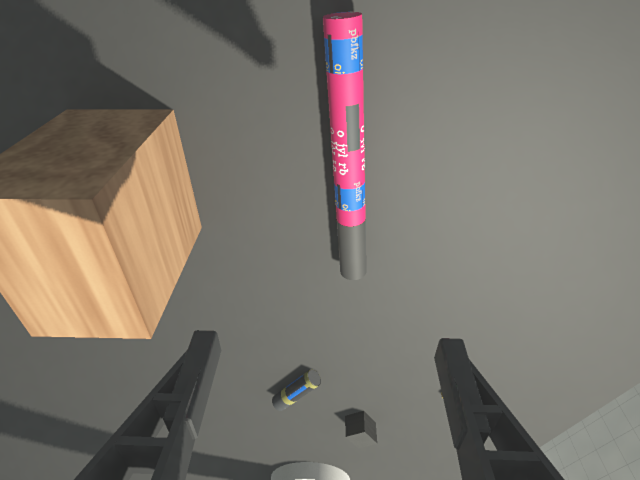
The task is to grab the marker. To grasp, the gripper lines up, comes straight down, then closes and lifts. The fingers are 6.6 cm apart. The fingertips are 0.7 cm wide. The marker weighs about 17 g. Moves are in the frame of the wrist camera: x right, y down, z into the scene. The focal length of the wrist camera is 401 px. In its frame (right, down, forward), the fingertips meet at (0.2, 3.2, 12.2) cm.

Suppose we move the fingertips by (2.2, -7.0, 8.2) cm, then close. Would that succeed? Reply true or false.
true

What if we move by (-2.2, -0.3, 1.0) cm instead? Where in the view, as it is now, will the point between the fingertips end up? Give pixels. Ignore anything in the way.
(260, 326)

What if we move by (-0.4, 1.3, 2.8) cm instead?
(315, 360)

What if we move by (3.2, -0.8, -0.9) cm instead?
(440, 323)

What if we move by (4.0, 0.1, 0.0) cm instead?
(457, 349)
